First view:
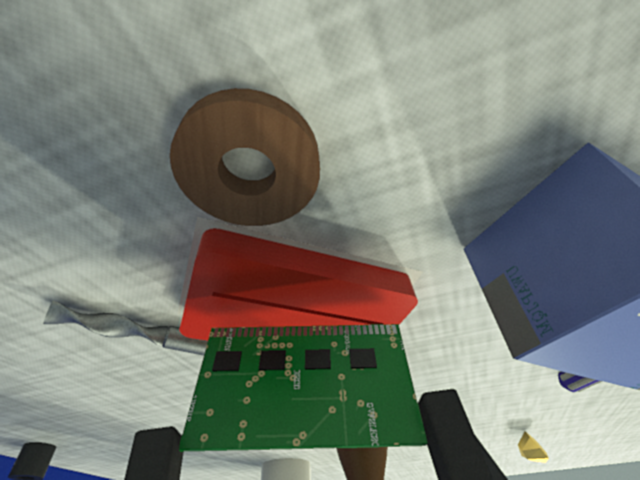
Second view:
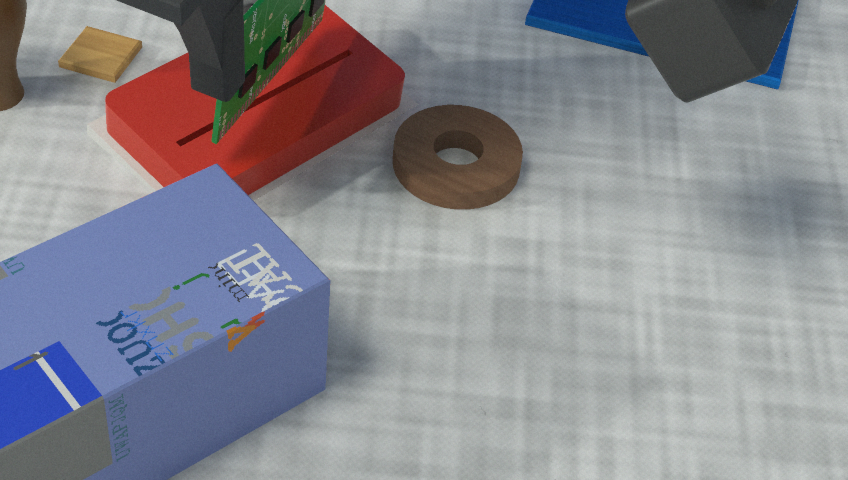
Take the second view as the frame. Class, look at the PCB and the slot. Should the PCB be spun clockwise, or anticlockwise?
clockwise
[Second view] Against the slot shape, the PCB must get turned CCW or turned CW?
CW
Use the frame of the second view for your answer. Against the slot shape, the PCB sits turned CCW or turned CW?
CCW
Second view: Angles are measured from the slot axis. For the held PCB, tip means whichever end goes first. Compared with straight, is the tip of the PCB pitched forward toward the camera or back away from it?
The tip is pitched forward toward the camera.
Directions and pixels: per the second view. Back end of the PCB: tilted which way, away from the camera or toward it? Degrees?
Away from the camera, 2°
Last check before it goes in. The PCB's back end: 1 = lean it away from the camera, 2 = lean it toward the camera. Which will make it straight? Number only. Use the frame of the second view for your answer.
2
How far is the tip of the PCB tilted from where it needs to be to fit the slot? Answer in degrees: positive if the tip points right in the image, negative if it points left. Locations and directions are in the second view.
-3°
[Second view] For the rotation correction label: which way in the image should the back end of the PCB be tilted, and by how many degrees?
Left, 3°
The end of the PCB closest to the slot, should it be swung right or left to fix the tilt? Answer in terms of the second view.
It should be swung right.
